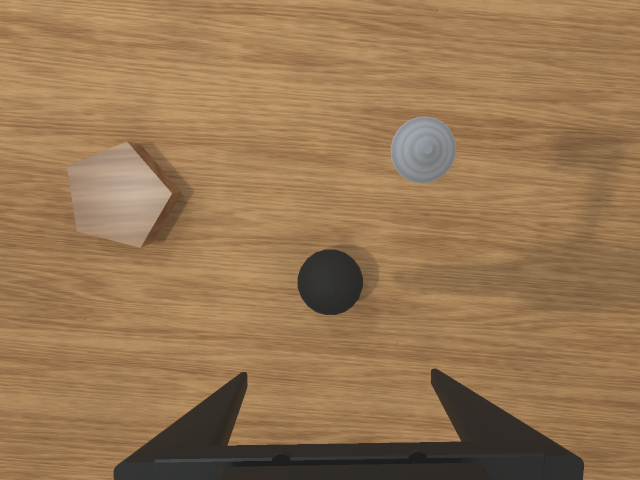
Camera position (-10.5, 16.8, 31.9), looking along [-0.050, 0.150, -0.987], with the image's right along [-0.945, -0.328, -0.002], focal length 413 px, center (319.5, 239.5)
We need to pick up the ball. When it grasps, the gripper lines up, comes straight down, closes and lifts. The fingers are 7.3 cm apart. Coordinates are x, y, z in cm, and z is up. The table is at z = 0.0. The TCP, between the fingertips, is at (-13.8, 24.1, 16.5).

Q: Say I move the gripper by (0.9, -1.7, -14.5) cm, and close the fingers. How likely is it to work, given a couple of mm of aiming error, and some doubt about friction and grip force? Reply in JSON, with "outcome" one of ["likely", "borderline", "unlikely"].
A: {"outcome": "borderline"}

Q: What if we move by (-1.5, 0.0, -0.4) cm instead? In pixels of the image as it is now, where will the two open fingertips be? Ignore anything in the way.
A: (283, 385) and (461, 382)

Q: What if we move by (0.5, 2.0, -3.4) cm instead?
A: (238, 377) and (388, 375)

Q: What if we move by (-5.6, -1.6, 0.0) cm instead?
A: (394, 386) and (577, 383)

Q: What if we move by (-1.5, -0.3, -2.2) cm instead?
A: (288, 359) and (450, 356)

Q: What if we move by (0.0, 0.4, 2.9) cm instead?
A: (228, 433) and (448, 429)

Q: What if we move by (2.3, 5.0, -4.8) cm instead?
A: (193, 404) and (331, 402)

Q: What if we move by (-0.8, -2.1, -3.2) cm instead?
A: (289, 311) and (445, 308)

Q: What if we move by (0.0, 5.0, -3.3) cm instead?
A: (228, 436) and (375, 433)
